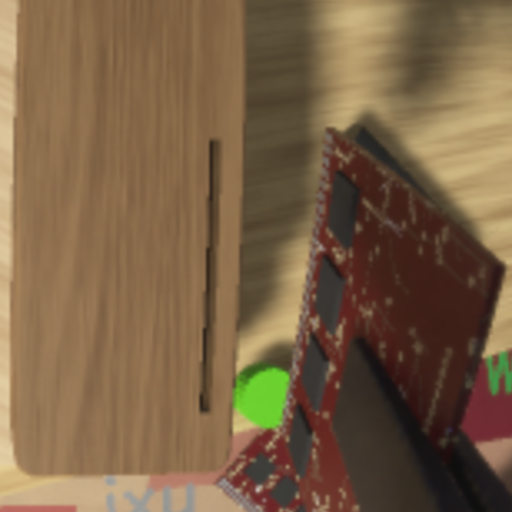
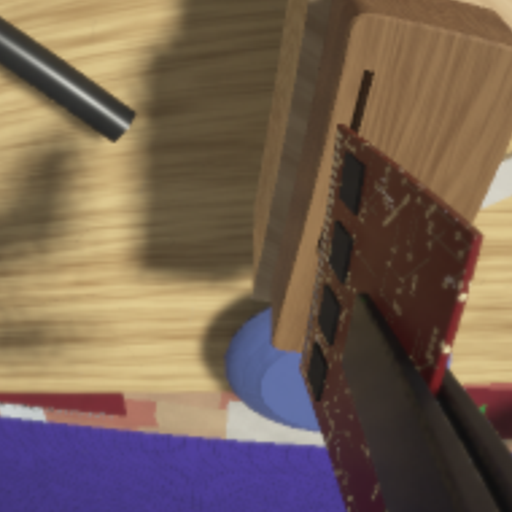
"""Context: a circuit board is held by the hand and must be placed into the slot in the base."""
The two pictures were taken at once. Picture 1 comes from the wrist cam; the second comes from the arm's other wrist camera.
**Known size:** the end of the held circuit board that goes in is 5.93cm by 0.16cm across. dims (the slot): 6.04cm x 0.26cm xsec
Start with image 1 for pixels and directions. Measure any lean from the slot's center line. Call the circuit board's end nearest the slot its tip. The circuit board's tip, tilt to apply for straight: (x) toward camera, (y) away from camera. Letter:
x
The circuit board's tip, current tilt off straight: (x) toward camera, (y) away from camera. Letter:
y
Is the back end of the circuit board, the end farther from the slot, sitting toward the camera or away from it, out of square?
Toward the camera
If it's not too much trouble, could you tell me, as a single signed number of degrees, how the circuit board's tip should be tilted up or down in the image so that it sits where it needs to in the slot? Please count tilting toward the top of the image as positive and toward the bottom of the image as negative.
-21°
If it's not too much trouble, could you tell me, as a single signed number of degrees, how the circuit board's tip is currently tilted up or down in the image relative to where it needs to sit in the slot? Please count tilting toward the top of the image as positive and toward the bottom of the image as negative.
+21°
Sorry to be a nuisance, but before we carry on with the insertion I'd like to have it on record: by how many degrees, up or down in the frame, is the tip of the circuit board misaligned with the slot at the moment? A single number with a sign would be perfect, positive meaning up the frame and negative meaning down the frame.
+21°
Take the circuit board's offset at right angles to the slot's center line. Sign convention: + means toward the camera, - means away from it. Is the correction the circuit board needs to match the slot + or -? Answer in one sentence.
The correction is +.
